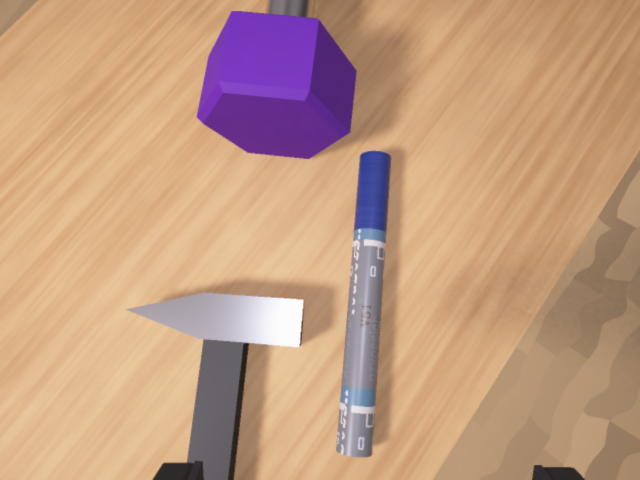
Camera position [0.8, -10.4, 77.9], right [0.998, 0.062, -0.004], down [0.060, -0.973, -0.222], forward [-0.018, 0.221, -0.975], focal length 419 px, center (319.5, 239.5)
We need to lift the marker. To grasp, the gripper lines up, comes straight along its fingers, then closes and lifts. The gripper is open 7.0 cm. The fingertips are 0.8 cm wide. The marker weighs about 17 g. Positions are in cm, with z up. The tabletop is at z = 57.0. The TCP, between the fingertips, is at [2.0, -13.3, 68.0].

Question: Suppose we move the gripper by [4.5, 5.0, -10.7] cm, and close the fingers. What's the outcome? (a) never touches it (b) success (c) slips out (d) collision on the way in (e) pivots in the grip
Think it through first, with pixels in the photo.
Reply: Open fingertips: [367, 297] and [511, 298]
Their height above the table: 0.3 cm
Way in: a finger hits the marker at [365, 317].
Answer: d

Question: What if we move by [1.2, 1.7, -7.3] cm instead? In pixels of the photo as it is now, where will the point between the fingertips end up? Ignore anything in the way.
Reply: [379, 369]

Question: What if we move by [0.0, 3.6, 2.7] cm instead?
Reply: [391, 300]

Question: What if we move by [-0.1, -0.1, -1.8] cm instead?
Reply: [355, 458]

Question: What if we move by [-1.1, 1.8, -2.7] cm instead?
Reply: [322, 376]

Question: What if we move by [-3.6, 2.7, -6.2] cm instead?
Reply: [255, 336]
